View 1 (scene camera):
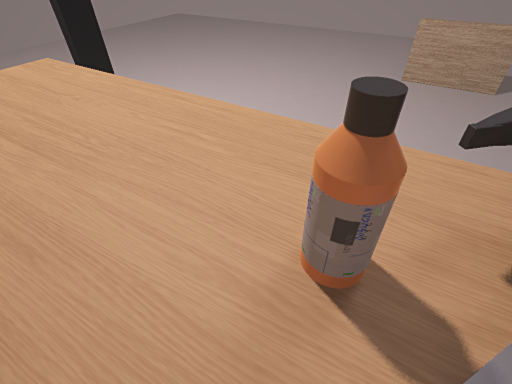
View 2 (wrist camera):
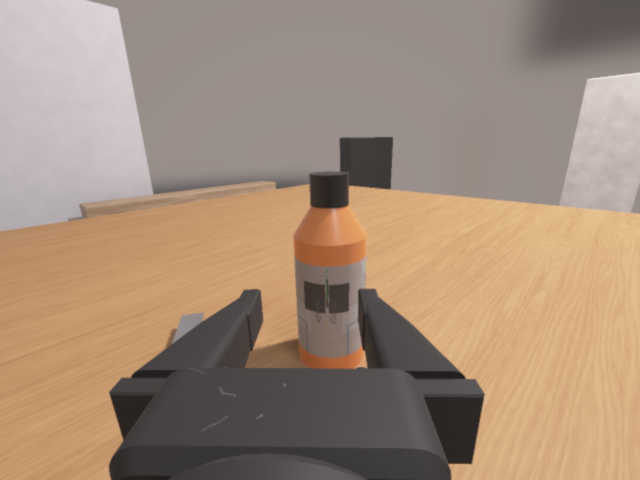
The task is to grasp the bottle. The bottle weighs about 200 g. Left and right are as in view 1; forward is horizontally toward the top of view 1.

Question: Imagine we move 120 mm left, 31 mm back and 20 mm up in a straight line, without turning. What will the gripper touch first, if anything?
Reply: The bottle
